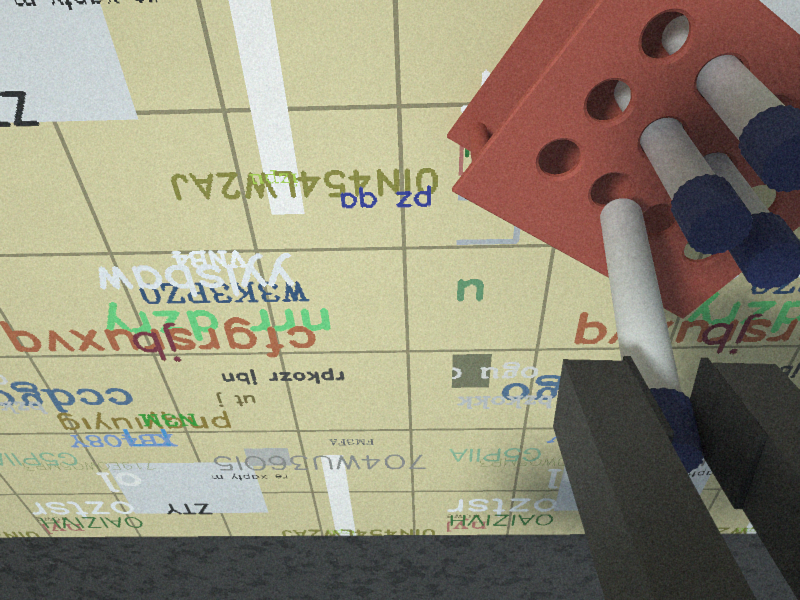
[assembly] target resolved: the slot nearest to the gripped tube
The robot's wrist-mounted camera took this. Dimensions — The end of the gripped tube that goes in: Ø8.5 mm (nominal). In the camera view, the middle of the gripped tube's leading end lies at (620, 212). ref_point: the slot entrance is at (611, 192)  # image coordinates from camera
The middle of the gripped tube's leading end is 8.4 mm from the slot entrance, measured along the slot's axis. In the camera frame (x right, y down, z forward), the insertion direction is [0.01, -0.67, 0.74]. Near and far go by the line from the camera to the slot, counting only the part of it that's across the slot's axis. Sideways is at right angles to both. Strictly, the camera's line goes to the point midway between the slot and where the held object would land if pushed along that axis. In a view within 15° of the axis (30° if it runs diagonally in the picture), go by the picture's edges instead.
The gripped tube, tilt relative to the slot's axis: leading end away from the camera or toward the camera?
Toward
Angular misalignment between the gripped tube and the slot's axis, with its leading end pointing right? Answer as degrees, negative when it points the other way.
8
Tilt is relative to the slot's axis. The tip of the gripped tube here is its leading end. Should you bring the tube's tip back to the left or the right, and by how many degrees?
The left, 8°
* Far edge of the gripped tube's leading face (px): (625, 224)
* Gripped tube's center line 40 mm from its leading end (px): (647, 362)
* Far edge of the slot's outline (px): (618, 206)
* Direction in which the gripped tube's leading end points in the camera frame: [0.11, -0.74, 0.67]
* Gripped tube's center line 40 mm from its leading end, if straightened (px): (679, 347)
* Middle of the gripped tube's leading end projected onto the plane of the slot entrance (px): (611, 191)
